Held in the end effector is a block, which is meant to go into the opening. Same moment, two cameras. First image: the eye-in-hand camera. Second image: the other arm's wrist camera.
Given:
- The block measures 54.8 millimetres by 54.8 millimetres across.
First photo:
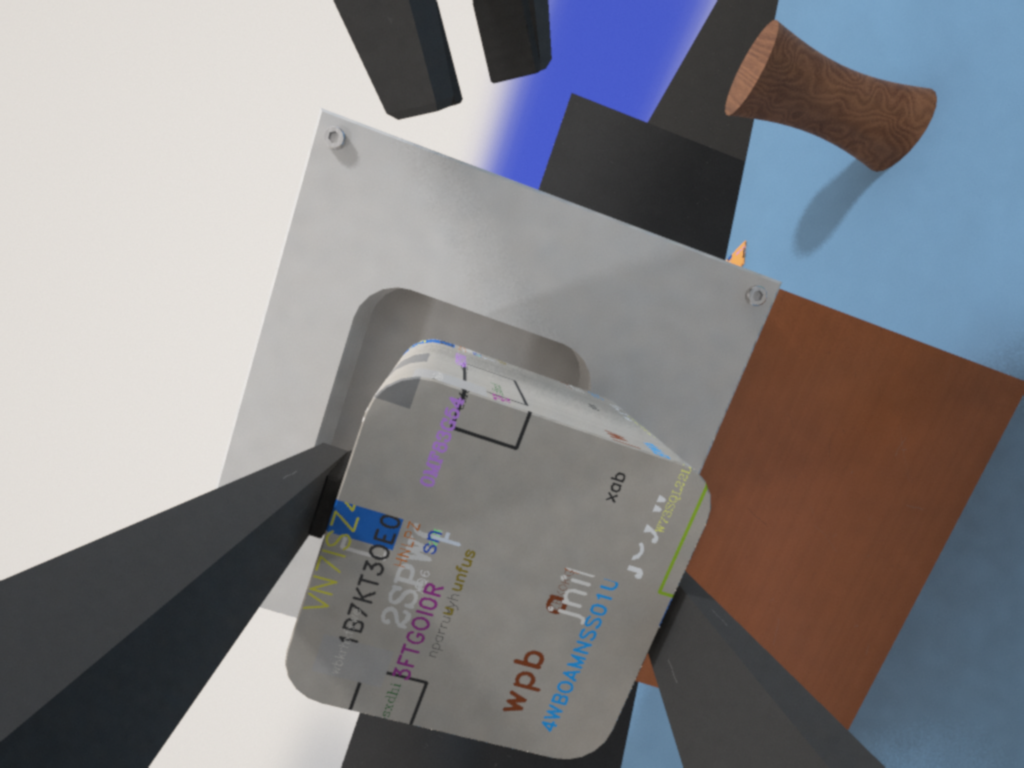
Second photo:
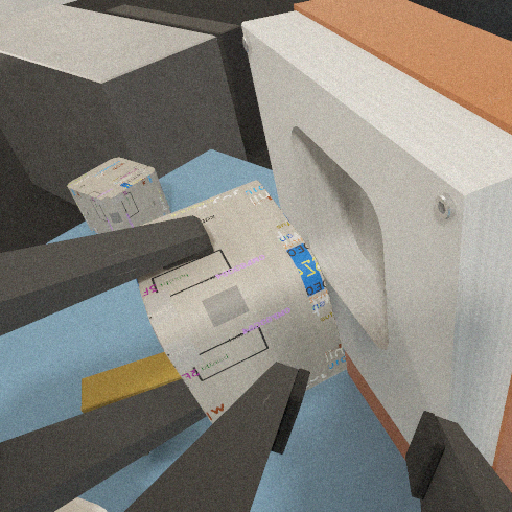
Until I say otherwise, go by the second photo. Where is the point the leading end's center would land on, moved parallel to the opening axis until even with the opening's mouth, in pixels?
(337, 261)
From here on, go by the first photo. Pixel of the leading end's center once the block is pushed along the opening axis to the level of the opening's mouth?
(487, 459)
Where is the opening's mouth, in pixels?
(448, 432)
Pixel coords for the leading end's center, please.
(486, 477)
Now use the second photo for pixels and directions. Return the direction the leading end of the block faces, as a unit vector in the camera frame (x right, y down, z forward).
[0.86, -0.42, 0.28]
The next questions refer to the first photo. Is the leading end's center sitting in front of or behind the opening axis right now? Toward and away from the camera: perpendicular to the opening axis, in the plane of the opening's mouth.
Behind
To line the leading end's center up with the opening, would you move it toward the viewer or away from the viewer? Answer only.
Toward
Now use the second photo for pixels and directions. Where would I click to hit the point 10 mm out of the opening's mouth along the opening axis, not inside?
(310, 250)
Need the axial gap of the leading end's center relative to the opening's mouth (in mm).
13.5 mm
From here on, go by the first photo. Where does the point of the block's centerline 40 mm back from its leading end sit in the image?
(497, 567)
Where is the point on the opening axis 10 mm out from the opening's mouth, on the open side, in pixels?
(444, 443)
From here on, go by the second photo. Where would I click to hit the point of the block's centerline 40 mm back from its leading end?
(188, 327)
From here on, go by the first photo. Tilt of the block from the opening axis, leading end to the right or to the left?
Left
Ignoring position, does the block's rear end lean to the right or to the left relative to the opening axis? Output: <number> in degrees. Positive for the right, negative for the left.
4
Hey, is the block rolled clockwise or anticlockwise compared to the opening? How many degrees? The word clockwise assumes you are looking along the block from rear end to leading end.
Clockwise, 1 degree
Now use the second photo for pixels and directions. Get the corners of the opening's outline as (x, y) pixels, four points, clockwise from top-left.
(286, 115), (381, 206), (389, 363), (312, 260)
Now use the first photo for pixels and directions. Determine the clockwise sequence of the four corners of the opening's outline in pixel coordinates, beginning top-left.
(366, 274), (604, 358), (521, 573), (297, 503)
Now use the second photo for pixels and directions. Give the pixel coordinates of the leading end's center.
(301, 275)
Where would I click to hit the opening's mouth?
(338, 239)
